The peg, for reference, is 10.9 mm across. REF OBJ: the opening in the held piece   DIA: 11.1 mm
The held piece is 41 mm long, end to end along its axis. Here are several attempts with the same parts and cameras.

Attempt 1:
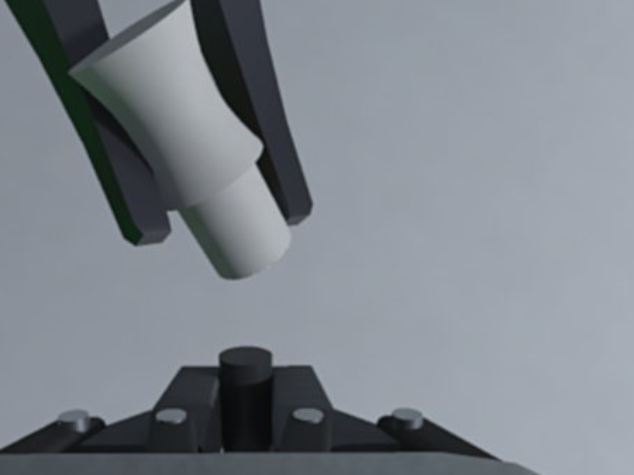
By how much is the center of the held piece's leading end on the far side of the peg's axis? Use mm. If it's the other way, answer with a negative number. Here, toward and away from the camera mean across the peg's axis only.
-1
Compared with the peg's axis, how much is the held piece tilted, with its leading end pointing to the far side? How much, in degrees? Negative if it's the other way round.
+19
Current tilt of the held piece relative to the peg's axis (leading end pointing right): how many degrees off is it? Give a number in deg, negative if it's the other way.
+27
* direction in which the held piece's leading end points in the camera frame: [0.45, 0.68, 0.58]

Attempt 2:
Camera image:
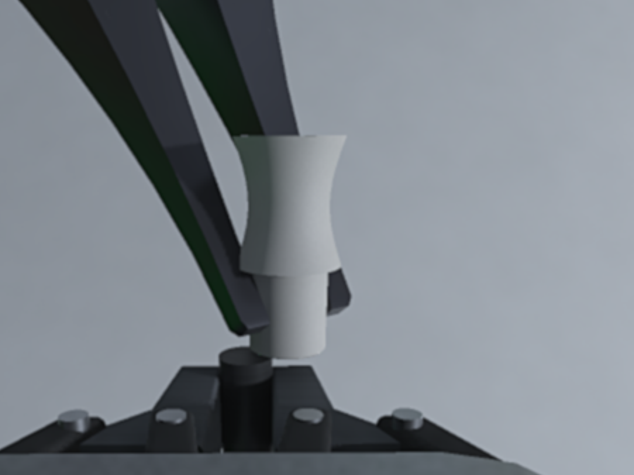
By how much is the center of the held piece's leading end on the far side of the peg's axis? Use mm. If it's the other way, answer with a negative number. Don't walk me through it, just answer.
+5
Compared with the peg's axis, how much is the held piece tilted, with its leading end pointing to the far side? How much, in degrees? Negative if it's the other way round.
0
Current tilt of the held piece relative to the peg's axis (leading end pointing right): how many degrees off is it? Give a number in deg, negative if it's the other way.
0
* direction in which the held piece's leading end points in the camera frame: [0.01, 0.93, 0.36]

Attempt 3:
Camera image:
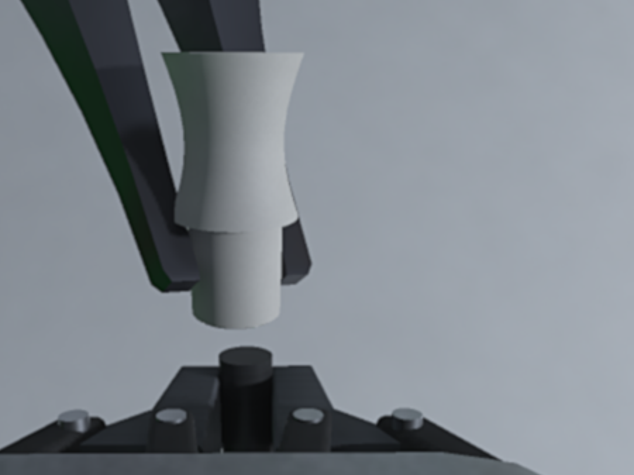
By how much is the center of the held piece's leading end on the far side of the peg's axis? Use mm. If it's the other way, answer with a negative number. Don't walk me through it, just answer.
-9
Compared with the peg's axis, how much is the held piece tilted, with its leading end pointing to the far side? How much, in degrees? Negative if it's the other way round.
+7
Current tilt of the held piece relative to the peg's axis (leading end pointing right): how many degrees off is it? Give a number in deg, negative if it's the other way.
-1
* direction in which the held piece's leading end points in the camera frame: [0.00, 0.88, 0.47]
